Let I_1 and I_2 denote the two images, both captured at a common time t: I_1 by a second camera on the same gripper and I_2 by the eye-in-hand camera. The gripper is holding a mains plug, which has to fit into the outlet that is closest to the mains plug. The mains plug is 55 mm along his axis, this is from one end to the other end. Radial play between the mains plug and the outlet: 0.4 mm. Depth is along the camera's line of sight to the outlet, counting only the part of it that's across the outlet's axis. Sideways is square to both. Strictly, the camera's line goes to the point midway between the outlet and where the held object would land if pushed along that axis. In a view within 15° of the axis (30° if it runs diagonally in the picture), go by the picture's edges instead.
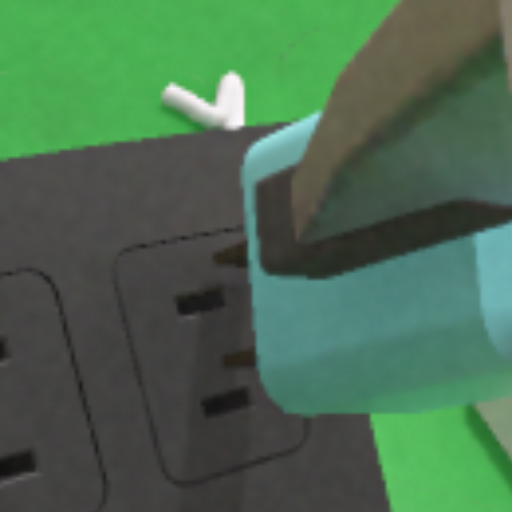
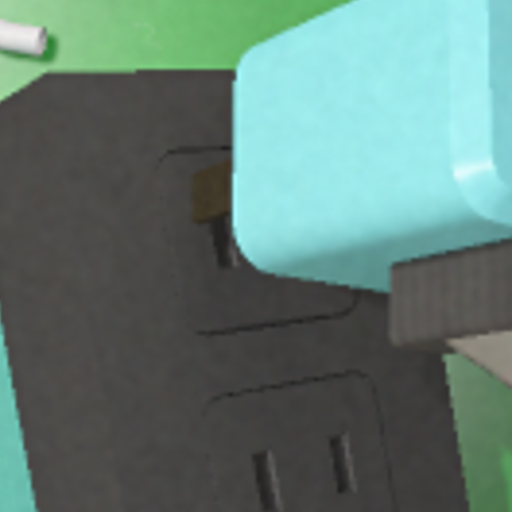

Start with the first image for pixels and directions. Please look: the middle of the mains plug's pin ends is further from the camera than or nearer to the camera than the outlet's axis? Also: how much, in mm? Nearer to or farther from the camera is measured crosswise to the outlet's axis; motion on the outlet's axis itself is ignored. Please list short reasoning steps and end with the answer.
The first image: tip at [237, 312], outlet at [215, 353]
The second image: tip at [238, 207], outlet at [263, 235]
Let g be the gap along the axis, d the offset away from the first image's camera, and s the offset downward in the first image
s ≈ -4.2 mm
In the first image it looks 3.8 mm out along the axis: 0.6 g + 0.8 d + 0.02 s = 3.8
In the second image it looks -4.3 mm across the axis (down is positive): -0.99 d + 0.16 s = -4.3
Solving: g = 1.6 mm, d = 3.7 mm
Final answer: 3.7 mm further
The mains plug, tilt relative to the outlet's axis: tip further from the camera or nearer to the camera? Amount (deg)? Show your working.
Tip at [237, 312]
30 mm back along its center line: [403, 259]
If it were straight, that would be at [408, 267]
The difference has a component of 3.5 px nearer to the camera
At about 6.76 px/mm, that's 3.5 / 6.76 = 0.5 mm
Its rear end leans asin(0.5 / 30) = 1° that way, so its tip points further from the camera
Final answer: 1° further
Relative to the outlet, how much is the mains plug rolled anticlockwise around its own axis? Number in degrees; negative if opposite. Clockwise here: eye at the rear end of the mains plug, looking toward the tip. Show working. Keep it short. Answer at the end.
Across its tip, its midline runs from [232, 255] to [242, 369]
Matched to the outlet, that would run from [222, 256] to [252, 368]
So it's rolled about 13° clockwise
Final answer: -13
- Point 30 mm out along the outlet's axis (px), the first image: [384, 313]
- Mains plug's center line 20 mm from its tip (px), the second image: [342, 173]
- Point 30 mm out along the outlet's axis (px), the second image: [431, 184]
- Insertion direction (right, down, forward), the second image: [-0.64, 0.00, 0.77]
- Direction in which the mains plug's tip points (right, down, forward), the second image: [-0.62, -0.02, 0.79]
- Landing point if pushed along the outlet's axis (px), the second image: [231, 209]
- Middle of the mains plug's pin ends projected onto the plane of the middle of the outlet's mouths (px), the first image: [230, 314]
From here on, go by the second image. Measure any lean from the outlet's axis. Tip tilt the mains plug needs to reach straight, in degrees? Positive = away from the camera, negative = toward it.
-2°
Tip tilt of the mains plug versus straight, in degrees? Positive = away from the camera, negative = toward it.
+2°
